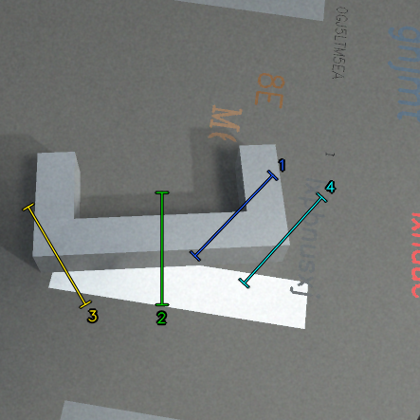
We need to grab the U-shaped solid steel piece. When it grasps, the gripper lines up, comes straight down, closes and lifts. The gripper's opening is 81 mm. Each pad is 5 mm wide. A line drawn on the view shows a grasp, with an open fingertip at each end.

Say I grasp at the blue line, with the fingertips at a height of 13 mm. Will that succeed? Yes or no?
No
